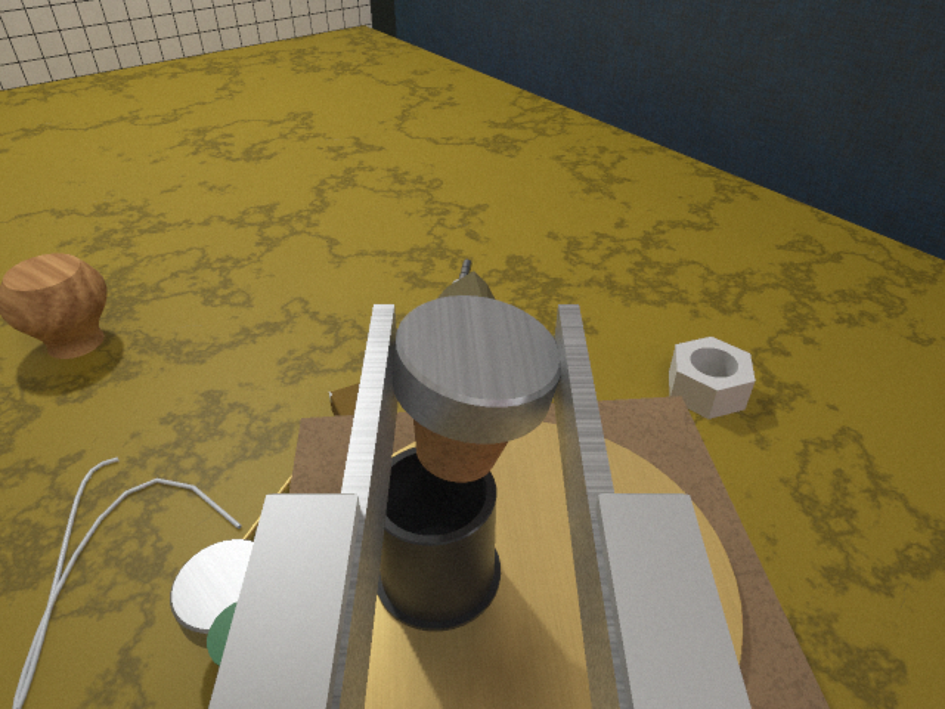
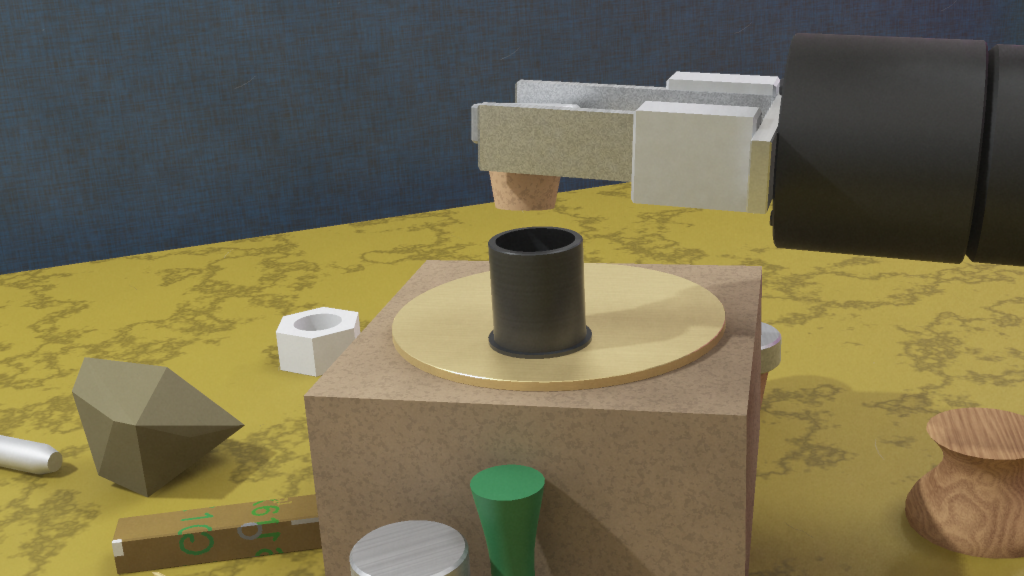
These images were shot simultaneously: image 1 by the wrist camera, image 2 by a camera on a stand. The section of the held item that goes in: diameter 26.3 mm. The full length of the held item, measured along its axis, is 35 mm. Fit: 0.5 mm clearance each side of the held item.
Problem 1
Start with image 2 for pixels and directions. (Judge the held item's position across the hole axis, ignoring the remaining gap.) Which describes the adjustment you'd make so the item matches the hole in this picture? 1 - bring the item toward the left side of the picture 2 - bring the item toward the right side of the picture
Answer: 2
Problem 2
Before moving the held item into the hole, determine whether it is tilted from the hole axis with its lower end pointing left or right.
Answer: left
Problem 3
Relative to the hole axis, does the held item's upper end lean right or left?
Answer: right
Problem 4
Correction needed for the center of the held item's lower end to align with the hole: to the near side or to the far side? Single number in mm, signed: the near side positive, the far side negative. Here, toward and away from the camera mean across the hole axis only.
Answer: 7.1
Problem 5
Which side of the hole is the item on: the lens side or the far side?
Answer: the far side
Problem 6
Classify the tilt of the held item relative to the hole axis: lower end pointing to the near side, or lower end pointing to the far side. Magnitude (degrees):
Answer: 9° to the near side
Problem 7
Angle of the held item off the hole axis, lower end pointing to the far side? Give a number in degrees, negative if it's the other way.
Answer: -9
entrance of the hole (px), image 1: [433, 490]
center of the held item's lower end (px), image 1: [456, 450]
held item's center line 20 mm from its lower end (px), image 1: [469, 392]
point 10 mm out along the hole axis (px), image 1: [431, 463]
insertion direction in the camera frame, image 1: [0.00, 0.77, 0.64]
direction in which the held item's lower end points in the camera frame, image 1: [-0.17, 0.75, 0.64]
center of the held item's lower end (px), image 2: [524, 207]
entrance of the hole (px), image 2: [535, 239]
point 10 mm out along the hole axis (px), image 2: [533, 211]
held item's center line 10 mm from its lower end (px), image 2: [525, 178]
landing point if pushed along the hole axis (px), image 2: [526, 234]
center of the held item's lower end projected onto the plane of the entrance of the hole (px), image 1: [456, 475]
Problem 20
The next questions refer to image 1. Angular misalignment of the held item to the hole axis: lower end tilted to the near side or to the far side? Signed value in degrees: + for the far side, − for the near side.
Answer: 1
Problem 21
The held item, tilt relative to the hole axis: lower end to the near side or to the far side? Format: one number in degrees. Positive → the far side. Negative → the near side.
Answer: 1
